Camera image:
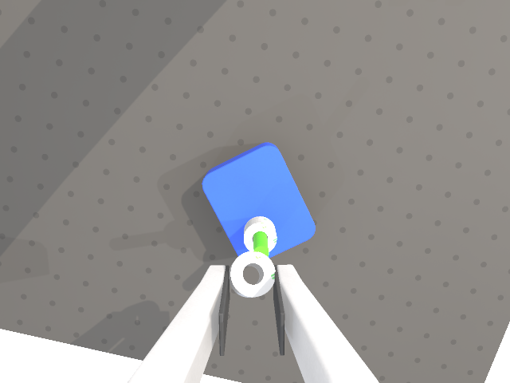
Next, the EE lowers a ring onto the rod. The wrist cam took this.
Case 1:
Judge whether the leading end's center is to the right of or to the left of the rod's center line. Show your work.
Leading end at (249, 276), rod at (261, 253)
Gap along the axis ≈ 26.1 mm
Pushed straight on, it lands at (249, 253)
Its miss has a component of 11.8 px to the left
Scale that way ≈ 2.14 px/mm
Offset = 11.8 / 2.14 = 5.5 mm
Final answer: Left

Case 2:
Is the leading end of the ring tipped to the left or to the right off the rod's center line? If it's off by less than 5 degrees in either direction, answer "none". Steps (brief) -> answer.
Leading end at (249, 276)
10 mm back along its center line: (252, 274)
If it were straight, that would be at (249, 286)
The difference has a component of 3.4 px to the right
At about 2.6 px/mm, that's 3.4 / 2.6 = 1.3 mm
Its rear end leans asin(1.3 / 10) = 7° that way, so its leading end points to the left
Final answer: Left

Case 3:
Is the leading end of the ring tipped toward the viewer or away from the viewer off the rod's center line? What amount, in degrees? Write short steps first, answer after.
Leading end at (249, 276)
10 mm back along its center line: (252, 274)
If it were straight, that would be at (249, 286)
The difference has a component of 10.7 px toward the viewer
At about 2.43 px/mm, that's 10.7 / 2.43 = 4.4 mm
Its rear end leans asin(4.4 / 10) = 26° that way, so its leading end points away from the viewer
Final answer: Away, 26 degrees

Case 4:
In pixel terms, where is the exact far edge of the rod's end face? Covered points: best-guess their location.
(261, 260)

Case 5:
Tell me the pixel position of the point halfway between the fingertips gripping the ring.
(251, 282)

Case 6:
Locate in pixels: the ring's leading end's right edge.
(270, 275)

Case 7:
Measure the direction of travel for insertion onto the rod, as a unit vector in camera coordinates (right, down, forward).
[0.00, -0.21, 0.98]

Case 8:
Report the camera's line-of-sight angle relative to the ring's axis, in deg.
8 degrees

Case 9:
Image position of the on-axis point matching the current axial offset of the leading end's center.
(263, 275)
